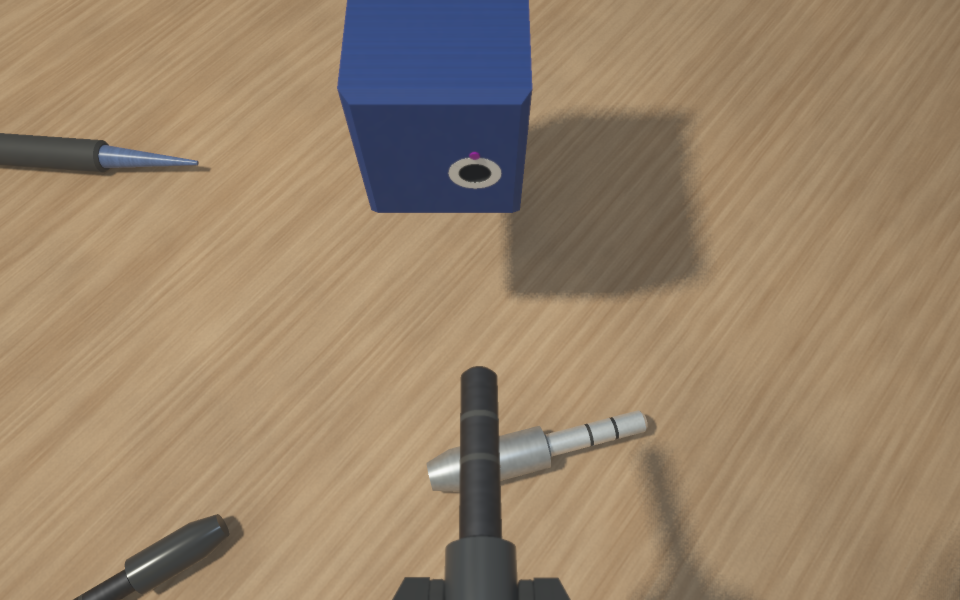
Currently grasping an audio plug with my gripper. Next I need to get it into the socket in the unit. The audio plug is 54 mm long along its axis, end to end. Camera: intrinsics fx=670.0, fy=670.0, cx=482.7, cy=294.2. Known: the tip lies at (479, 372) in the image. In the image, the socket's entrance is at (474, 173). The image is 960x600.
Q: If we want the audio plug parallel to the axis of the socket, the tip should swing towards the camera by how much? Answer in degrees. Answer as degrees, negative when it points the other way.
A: 15

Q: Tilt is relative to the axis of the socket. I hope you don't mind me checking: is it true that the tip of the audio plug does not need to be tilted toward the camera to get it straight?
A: No

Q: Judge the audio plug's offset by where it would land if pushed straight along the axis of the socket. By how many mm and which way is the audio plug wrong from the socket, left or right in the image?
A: 1 mm right

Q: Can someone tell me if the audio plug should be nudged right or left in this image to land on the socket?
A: It should be nudged left.

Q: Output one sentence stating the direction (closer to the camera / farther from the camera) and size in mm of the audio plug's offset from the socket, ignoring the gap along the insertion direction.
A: The audio plug is 4 mm closer to the camera.

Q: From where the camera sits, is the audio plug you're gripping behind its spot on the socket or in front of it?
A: In front

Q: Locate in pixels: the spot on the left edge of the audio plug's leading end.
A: (466, 373)

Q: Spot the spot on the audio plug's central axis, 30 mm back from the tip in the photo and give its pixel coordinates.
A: (480, 549)

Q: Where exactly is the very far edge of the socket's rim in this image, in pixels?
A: (475, 182)

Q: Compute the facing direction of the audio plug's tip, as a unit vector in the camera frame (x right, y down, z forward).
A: [-0.01, -0.78, 0.63]

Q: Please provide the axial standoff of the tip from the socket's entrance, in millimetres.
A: 44 mm

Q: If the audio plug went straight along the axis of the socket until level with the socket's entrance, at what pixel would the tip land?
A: (479, 162)

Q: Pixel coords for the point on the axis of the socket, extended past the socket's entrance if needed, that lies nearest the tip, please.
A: (474, 379)

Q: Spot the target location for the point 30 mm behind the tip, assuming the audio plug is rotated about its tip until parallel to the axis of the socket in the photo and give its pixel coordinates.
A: (478, 559)
